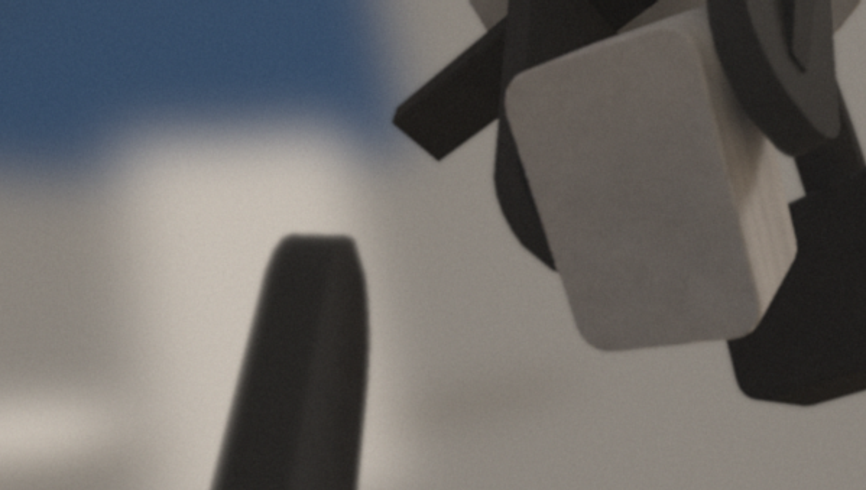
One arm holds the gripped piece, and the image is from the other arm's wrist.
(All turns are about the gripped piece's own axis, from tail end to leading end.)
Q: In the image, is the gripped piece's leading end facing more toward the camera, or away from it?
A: Toward
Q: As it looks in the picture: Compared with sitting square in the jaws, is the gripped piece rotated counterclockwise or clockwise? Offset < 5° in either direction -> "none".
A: Clockwise
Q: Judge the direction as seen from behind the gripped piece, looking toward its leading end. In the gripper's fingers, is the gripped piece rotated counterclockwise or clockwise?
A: Counterclockwise
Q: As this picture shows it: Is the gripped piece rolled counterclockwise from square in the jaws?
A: No
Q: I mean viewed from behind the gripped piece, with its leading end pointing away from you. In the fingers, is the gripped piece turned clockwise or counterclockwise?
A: Counterclockwise
